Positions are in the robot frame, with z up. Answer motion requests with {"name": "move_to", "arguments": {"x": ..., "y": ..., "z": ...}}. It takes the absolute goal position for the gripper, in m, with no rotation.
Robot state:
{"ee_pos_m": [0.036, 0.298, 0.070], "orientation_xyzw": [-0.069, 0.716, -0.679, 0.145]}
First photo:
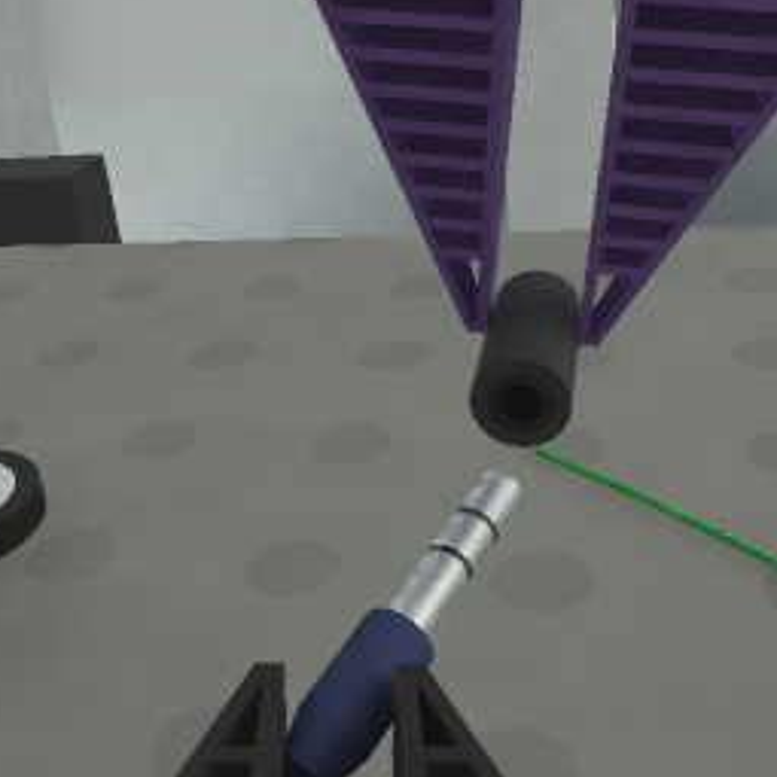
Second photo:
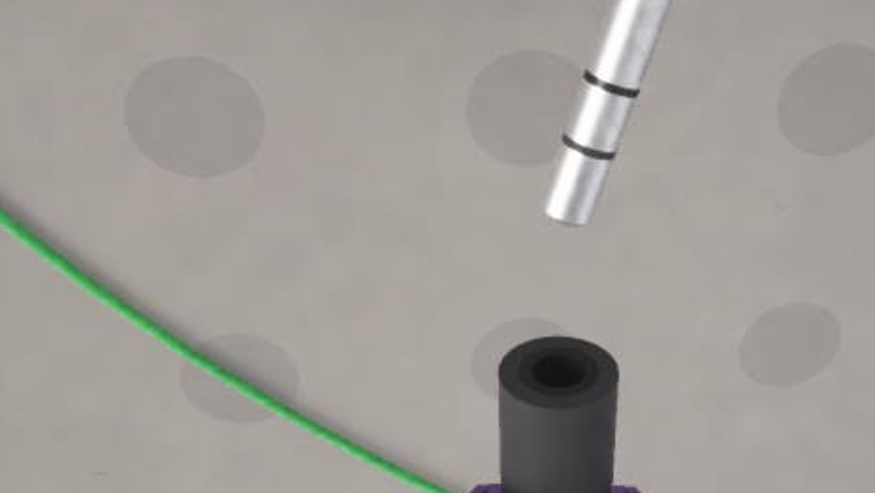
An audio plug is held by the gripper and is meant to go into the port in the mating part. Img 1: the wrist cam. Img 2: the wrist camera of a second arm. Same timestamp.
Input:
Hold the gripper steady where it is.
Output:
{"name": "move_to", "arguments": {"x": 0.036, "y": 0.298, "z": 0.070}}
